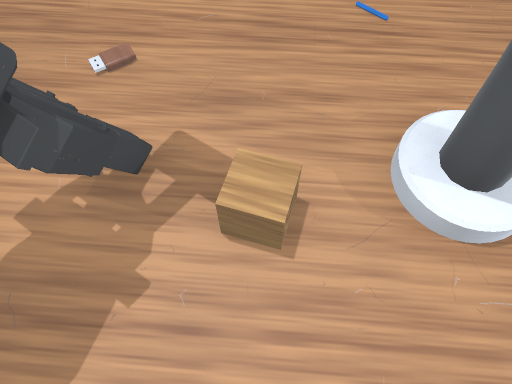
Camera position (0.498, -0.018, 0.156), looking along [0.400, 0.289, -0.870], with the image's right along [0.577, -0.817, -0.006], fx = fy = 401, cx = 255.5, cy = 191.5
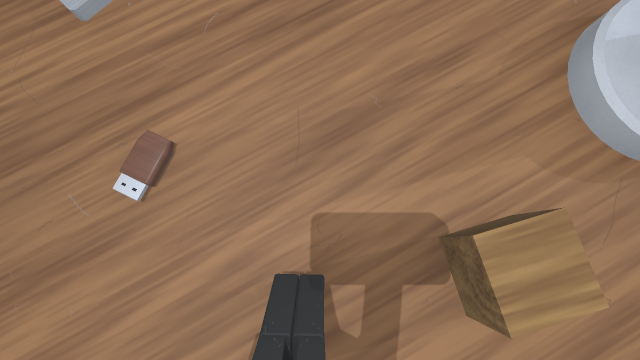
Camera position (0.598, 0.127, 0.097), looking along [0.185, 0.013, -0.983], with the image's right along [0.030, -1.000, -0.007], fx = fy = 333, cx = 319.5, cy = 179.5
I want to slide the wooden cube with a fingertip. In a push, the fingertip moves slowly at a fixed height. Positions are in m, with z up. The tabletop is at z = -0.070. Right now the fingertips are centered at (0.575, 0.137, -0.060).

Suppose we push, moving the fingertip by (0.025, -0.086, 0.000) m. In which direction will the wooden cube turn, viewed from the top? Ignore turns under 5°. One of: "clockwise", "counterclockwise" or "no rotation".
clockwise

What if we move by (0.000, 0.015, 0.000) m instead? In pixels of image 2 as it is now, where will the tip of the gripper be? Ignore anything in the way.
(266, 293)

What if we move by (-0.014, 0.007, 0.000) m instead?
(282, 326)

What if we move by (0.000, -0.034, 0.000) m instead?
(376, 296)
